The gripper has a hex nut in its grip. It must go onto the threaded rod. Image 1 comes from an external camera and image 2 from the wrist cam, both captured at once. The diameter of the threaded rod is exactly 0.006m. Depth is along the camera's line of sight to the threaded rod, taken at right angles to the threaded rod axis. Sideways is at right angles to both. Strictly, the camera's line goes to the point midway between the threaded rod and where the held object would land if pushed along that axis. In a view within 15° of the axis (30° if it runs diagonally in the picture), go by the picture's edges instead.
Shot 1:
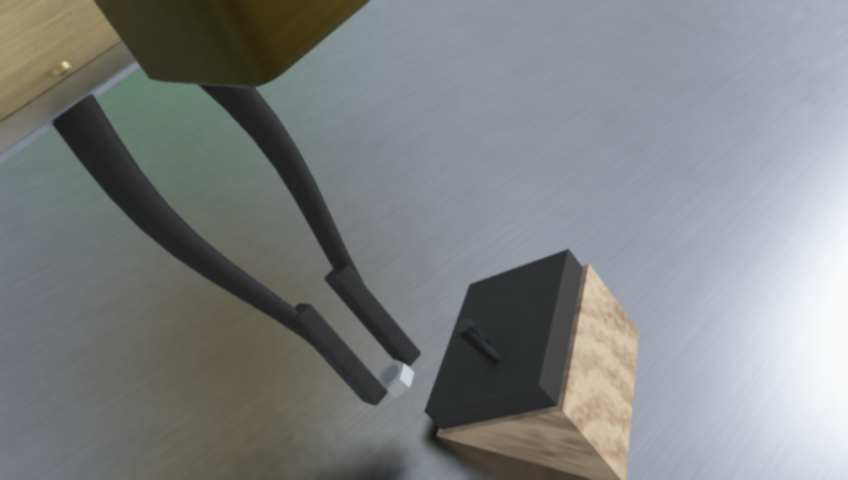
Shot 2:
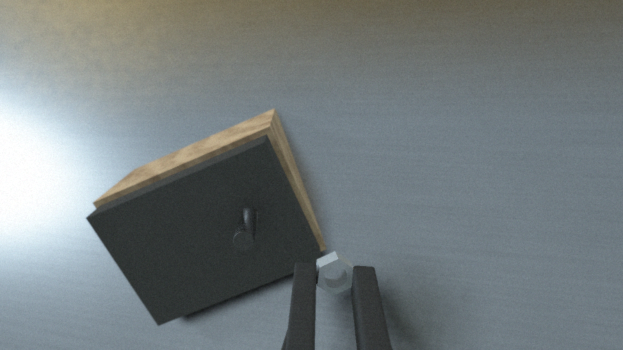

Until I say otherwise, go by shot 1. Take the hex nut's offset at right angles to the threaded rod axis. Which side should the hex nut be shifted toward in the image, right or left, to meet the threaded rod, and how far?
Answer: Right, 26 mm
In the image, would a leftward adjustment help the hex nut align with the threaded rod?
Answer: No
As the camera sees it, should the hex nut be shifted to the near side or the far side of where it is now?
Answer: the far side
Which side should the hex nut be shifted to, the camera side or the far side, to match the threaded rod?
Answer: The far side, 1 mm.
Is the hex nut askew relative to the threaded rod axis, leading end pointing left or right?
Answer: right
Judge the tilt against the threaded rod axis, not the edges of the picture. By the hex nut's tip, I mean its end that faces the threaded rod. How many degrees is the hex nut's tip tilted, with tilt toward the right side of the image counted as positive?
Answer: 4°
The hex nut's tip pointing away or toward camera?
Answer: away
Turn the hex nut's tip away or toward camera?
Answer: toward
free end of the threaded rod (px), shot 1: (462, 325)
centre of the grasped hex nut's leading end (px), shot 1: (400, 383)
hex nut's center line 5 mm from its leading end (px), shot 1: (390, 374)
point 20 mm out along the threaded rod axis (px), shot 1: (424, 281)
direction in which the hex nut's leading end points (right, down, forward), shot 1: [0.61, 0.63, 0.47]
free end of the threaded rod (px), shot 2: (243, 241)
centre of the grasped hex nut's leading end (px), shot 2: (332, 268)
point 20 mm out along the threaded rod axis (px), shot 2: (233, 282)
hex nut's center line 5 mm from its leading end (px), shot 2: (335, 277)
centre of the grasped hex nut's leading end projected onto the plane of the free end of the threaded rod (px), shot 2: (331, 267)
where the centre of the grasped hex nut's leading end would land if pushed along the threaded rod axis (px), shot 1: (402, 384)
